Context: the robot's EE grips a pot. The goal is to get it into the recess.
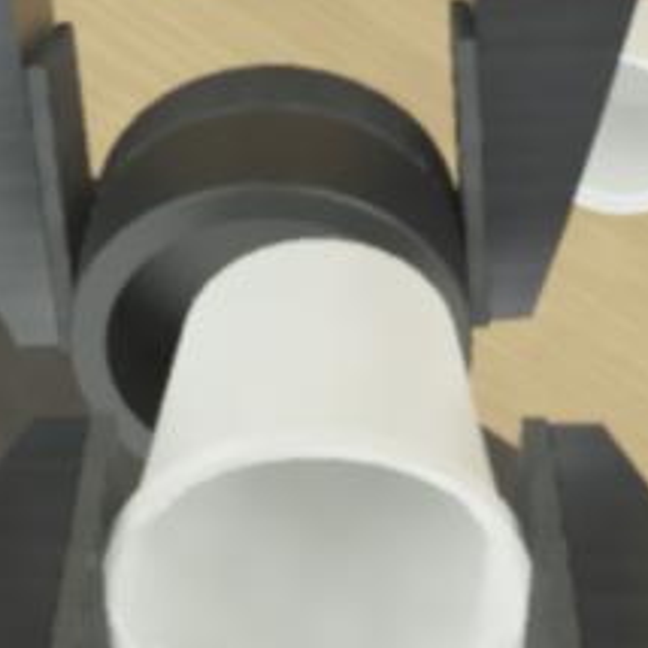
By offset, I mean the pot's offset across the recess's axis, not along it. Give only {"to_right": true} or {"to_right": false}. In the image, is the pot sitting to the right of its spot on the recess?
{"to_right": true}

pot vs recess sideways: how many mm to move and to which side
4.8 mm, left

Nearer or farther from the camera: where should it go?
farther

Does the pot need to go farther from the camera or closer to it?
Farther from the camera, by 7.8 mm.

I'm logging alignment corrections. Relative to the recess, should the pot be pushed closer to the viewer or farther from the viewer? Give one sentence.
It should be pushed farther from the viewer.
